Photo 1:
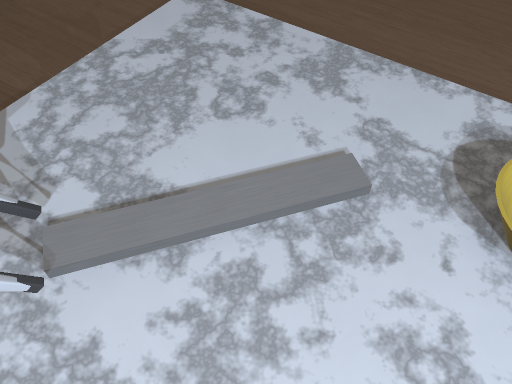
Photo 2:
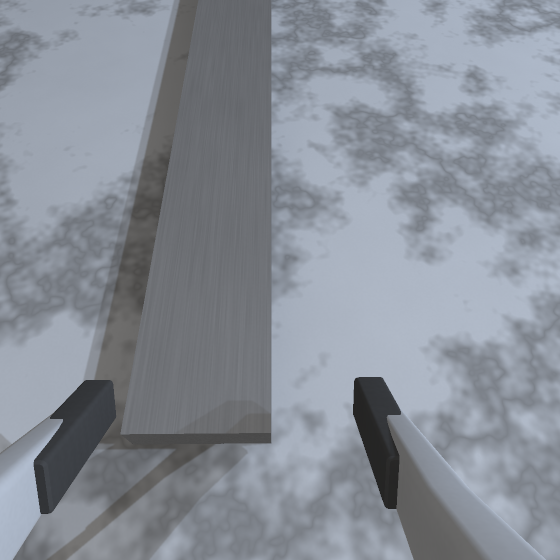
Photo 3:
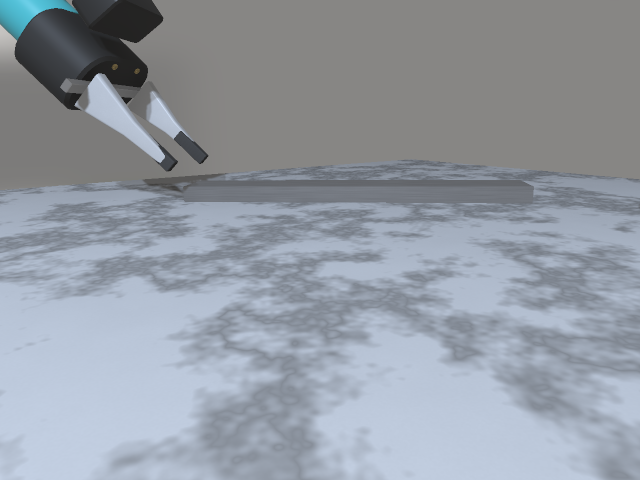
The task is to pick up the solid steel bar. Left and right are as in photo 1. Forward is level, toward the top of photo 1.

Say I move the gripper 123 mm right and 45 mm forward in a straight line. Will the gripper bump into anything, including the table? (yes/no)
no
